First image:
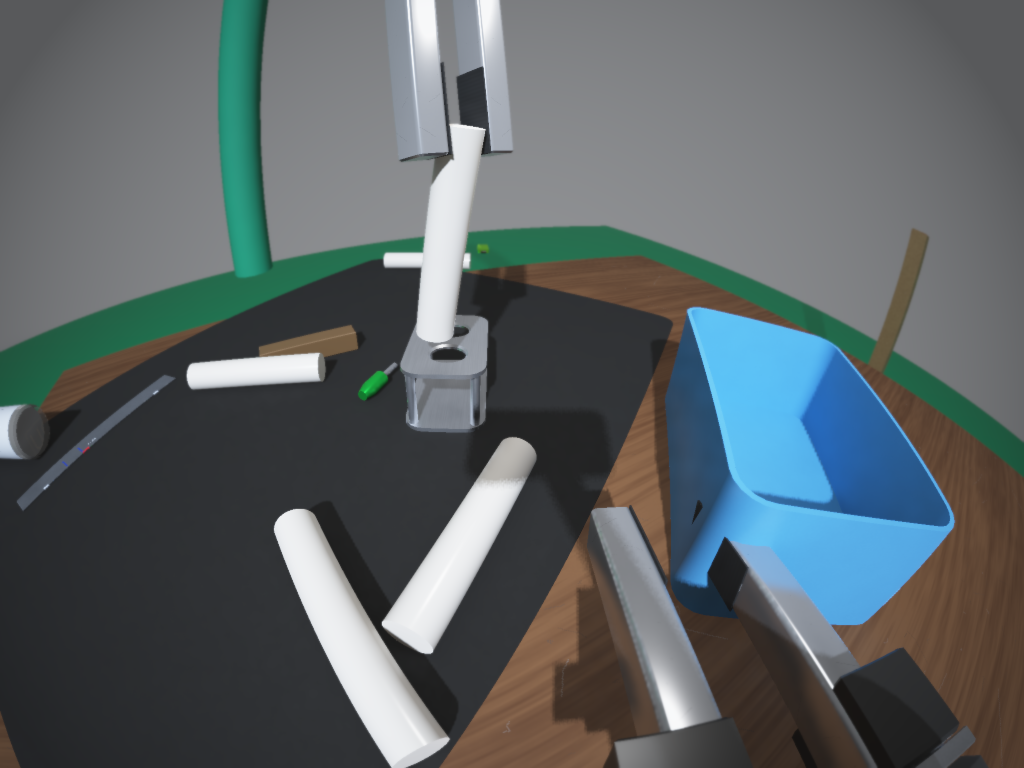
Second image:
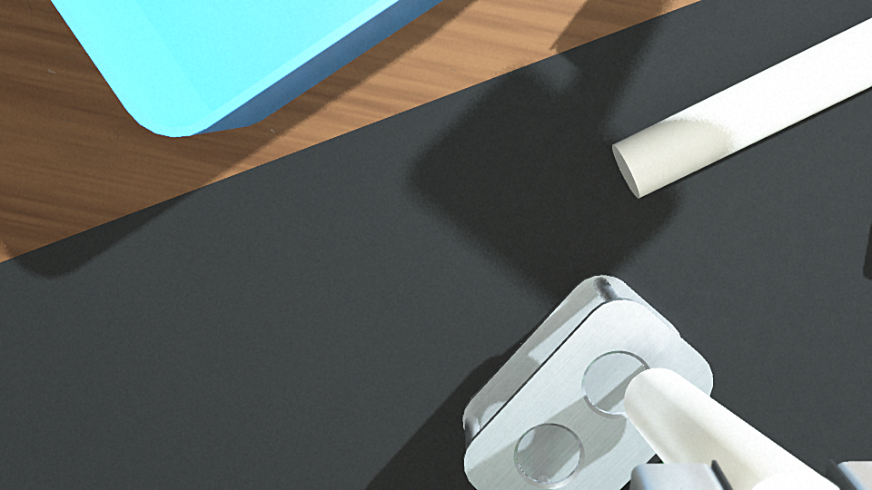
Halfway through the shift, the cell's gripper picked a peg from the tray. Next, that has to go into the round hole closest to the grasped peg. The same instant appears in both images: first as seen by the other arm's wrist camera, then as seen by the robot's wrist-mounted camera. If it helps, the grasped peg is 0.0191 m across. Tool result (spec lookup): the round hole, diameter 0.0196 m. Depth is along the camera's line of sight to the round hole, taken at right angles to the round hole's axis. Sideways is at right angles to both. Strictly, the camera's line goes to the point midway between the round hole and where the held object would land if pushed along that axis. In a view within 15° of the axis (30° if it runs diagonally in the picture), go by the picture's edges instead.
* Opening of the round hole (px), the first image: [448, 353]
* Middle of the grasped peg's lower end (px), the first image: [434, 332]
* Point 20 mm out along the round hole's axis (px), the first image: [447, 318]
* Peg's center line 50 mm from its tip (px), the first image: [445, 239]
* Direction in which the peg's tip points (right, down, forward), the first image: [-0.18, 0.75, 0.63]
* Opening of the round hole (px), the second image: [617, 385]
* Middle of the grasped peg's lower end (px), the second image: [657, 401]
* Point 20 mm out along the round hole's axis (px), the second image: [631, 410]
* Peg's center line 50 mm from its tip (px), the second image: [706, 447]
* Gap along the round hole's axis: 15.0 mm
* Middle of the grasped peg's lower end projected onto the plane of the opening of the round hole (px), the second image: [645, 383]
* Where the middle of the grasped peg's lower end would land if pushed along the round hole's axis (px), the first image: [435, 358]

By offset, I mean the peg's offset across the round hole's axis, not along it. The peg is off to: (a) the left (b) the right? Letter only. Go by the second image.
b

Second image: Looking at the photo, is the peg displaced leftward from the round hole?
No

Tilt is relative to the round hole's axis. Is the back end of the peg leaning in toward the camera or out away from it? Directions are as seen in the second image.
toward

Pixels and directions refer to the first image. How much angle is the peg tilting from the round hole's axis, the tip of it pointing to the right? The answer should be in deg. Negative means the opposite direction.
-7
